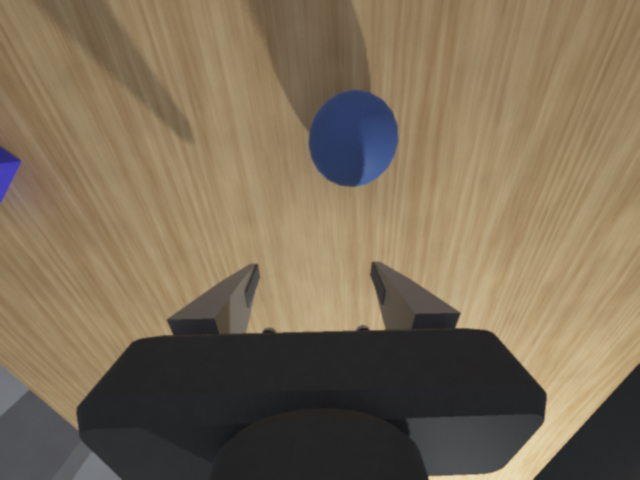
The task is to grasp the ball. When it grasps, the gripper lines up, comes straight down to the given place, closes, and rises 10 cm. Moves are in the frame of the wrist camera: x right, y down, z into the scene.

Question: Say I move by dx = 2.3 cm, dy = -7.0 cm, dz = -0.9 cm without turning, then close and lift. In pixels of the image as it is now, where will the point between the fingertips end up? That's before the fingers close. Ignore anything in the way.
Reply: [351, 159]

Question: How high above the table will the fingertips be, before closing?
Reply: 2.8 cm

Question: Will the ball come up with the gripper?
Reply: Yes.
